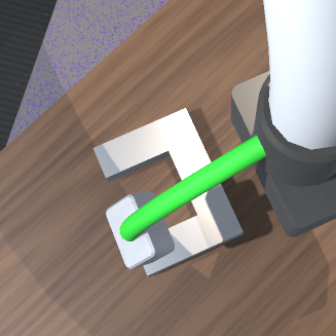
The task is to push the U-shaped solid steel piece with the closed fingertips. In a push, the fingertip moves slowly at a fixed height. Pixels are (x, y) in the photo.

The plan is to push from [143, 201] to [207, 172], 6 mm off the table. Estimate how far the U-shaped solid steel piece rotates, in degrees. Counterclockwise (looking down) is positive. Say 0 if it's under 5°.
0
